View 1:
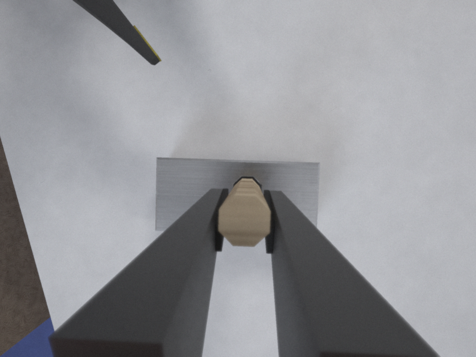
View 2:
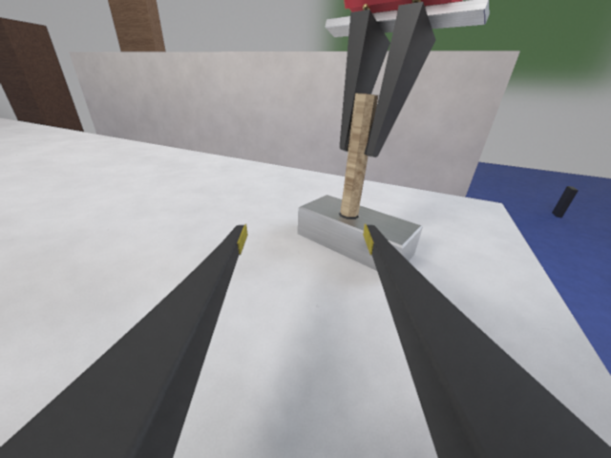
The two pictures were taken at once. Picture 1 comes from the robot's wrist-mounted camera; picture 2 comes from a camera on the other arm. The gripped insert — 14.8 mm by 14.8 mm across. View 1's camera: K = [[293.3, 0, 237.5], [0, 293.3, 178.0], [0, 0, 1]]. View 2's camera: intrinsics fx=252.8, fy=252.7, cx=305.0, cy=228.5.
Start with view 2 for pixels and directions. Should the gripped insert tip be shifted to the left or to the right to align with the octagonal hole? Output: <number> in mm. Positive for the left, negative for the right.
0.1
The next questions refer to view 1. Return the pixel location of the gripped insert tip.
(246, 190)
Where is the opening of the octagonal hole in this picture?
(246, 190)
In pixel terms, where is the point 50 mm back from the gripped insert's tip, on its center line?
(245, 201)
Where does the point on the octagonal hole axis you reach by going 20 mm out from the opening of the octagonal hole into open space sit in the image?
(246, 193)
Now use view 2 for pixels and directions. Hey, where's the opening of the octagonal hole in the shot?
(348, 214)
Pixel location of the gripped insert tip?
(349, 213)
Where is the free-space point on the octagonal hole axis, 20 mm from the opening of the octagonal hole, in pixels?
(351, 193)
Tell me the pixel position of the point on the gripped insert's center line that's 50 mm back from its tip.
(357, 155)
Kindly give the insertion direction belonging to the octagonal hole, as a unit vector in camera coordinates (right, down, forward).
[-0.04, 0.87, 0.49]
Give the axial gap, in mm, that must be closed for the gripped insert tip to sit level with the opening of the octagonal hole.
1.7 mm
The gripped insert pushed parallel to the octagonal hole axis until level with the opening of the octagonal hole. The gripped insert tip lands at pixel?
(349, 214)
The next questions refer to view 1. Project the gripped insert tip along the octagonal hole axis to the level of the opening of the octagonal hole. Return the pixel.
(246, 190)
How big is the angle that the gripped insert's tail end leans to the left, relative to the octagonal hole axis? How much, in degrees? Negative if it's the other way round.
0.4
